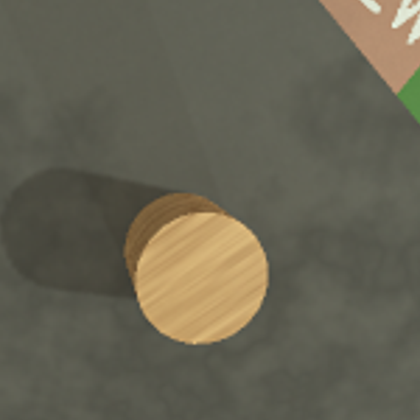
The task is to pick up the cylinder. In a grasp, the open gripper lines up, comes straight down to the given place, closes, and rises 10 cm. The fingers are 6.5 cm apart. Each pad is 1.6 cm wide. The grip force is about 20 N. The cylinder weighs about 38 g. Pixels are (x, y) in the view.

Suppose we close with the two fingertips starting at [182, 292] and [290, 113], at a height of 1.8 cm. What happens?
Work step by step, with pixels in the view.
Way in: a finger hits the cylinder at [218, 329].
Answer: A finger hits the cylinder on the way in.
